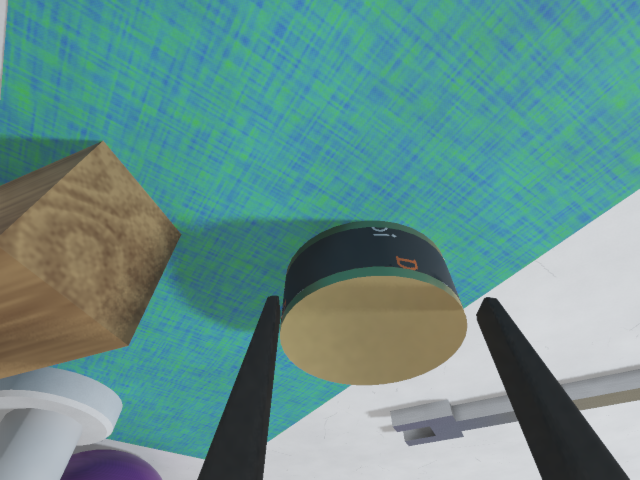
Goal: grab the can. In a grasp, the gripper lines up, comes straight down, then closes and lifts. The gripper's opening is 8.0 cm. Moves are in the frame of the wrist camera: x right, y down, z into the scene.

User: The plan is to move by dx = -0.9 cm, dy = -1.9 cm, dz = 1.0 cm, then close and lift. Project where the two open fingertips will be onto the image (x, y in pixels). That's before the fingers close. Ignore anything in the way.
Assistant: (260, 256) and (446, 257)

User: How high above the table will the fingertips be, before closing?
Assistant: 1.9 cm

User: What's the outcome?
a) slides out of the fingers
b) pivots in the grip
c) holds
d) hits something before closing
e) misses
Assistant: d
